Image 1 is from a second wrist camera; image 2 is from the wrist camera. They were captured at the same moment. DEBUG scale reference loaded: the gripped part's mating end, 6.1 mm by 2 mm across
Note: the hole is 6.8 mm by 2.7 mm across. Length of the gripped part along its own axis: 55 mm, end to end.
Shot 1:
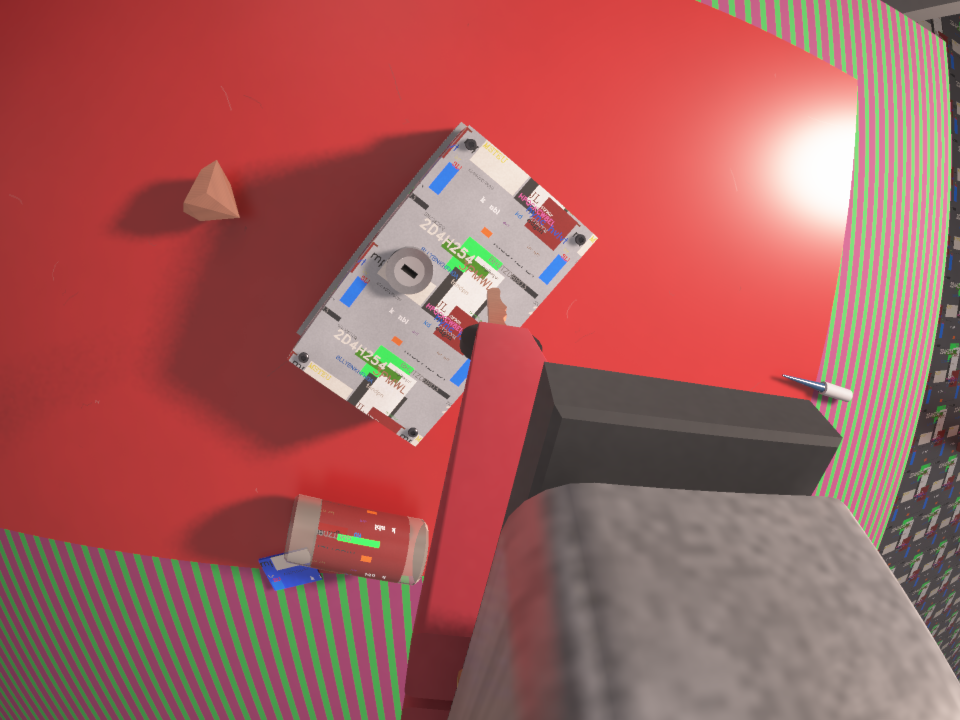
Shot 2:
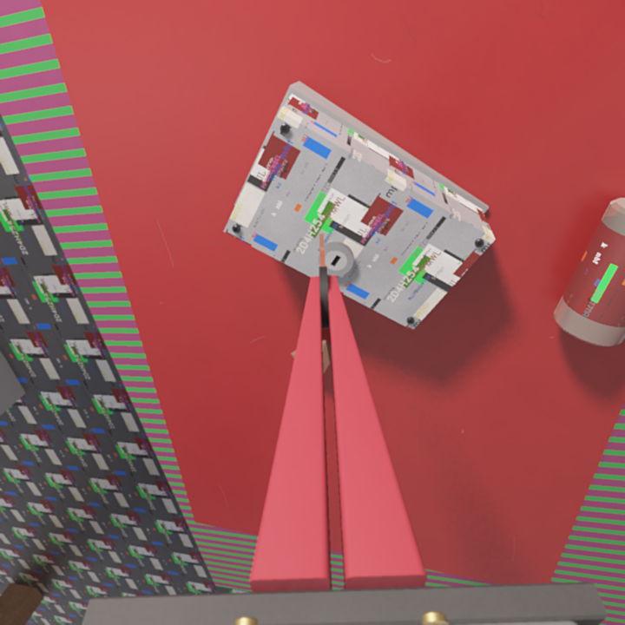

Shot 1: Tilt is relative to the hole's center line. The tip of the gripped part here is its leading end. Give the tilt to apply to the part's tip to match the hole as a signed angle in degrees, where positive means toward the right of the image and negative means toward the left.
-6°
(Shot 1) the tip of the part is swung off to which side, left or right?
right
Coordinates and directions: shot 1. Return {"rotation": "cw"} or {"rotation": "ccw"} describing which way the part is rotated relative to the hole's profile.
{"rotation": "ccw"}
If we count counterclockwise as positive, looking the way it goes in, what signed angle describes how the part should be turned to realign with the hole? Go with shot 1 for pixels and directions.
-31°
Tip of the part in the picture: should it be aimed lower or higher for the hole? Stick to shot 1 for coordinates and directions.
lower
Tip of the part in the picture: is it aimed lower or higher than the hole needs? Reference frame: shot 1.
higher
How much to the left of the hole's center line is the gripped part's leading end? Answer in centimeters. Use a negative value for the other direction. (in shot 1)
-3.0
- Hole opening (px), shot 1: [409, 271]
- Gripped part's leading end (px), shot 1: [495, 290]
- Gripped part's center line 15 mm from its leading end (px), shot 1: [497, 306]
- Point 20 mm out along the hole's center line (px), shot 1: [408, 283]
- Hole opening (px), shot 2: [335, 260]
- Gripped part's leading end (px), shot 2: [321, 235]
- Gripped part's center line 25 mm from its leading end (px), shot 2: [322, 268]
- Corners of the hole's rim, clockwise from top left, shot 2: [336, 254], [341, 257], [334, 266], [330, 264]
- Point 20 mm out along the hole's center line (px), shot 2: [332, 280]
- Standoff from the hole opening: 3.0 cm
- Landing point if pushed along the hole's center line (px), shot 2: [327, 207]
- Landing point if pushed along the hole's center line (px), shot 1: [485, 271]
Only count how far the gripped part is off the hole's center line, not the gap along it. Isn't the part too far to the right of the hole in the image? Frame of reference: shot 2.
No
